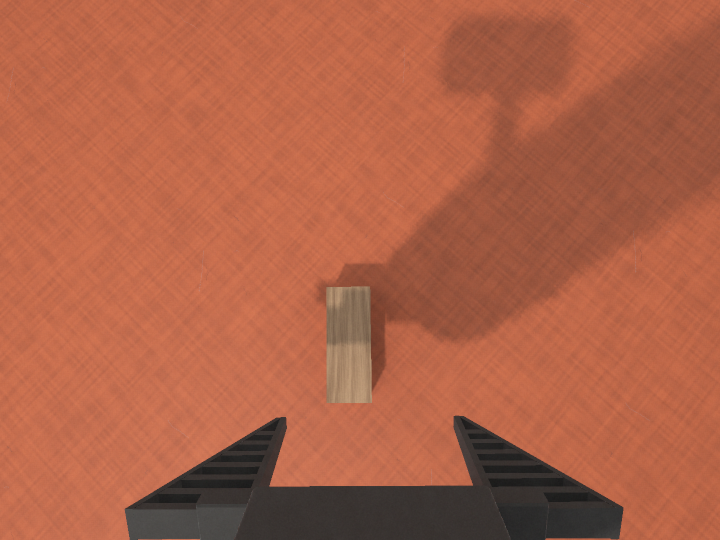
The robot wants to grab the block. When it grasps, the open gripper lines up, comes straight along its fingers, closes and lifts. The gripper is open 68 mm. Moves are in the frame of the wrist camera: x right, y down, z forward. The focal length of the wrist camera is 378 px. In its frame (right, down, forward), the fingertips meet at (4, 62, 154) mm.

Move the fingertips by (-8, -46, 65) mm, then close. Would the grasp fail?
No.

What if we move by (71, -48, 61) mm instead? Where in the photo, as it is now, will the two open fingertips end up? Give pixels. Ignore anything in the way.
(431, 294) and (552, 292)

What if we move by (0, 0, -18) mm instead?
(277, 442) and (466, 440)

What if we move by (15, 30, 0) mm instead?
(322, 495) and (489, 494)

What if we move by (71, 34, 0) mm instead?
(460, 506) and (628, 506)
